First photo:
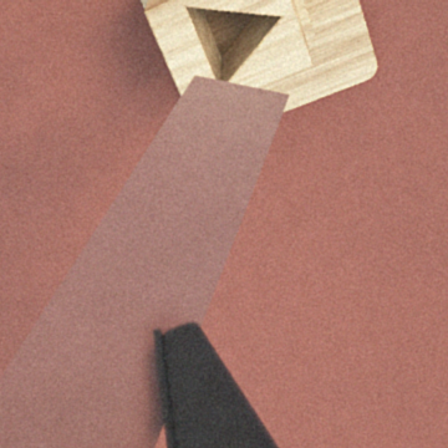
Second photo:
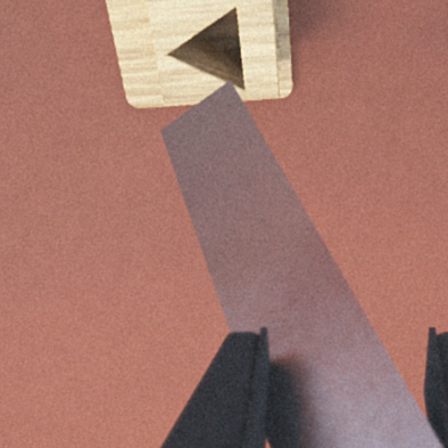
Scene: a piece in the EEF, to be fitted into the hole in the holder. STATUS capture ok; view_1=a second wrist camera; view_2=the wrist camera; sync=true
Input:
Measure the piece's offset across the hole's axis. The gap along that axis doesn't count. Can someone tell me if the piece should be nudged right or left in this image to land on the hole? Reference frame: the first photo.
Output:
It should be nudged left.
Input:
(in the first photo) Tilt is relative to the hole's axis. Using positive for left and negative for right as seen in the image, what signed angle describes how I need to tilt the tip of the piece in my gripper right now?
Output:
12°
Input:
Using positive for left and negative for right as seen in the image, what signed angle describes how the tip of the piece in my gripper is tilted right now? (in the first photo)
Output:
-12°
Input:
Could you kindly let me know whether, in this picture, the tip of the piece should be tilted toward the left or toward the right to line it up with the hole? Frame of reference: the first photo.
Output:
The tip should be tilted toward the left.
